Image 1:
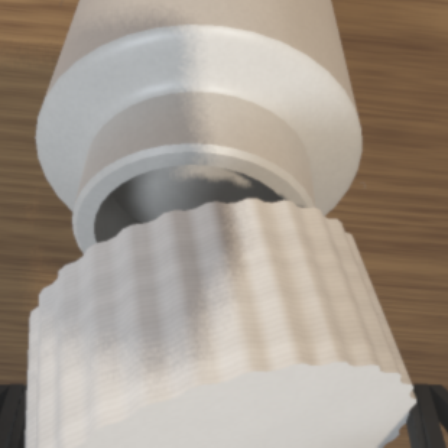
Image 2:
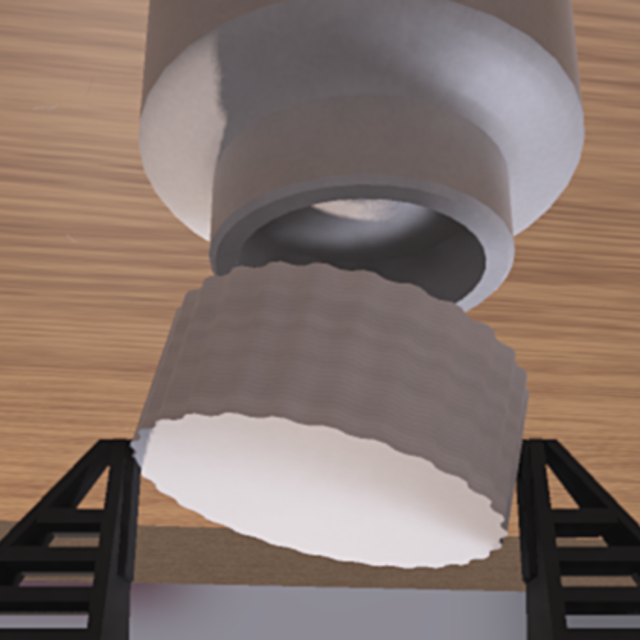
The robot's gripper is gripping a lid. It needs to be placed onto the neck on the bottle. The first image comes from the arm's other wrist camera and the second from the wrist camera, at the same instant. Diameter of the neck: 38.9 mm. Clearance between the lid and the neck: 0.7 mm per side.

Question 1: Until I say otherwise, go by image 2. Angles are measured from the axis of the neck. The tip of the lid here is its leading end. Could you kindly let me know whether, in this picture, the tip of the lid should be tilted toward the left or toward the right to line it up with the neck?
The tip should be tilted toward the left.

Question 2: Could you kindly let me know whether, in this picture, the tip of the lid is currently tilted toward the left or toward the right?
The tip is tilted toward the right.

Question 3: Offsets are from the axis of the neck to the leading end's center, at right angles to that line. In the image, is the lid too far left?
Yes

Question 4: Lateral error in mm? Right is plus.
-1.7 mm

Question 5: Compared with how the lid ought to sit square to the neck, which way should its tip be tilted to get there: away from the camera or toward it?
Toward it

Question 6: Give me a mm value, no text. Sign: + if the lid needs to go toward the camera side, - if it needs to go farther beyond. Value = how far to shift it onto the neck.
3.1

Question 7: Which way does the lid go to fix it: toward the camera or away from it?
Toward the camera, 3.1 mm.

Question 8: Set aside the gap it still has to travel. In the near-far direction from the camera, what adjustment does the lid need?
Move it nearer the camera.
